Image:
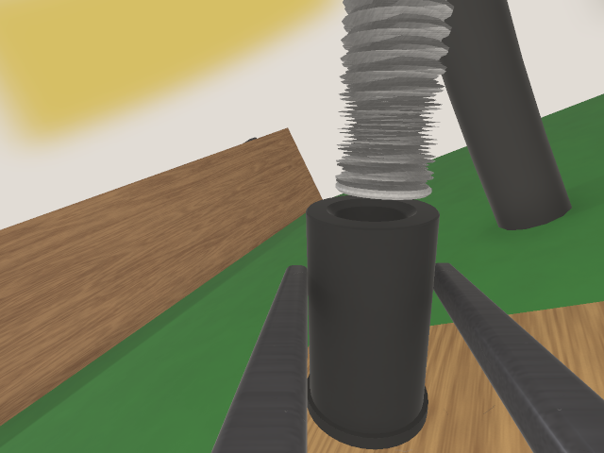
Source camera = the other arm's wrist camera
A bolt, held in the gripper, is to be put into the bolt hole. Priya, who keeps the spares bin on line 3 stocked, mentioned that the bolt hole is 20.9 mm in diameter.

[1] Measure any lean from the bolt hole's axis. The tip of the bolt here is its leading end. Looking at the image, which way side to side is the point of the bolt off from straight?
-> Left
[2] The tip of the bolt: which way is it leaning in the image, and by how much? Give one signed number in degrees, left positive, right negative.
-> 2°
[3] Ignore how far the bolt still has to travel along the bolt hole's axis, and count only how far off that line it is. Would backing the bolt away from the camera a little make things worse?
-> No
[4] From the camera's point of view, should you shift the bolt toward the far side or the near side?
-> The far side
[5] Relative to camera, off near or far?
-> Near
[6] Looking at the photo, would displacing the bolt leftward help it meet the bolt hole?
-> Yes
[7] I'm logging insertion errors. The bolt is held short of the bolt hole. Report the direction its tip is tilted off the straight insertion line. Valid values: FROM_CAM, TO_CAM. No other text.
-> TO_CAM
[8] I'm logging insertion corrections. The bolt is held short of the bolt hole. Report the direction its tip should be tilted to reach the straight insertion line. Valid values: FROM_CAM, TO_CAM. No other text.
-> FROM_CAM
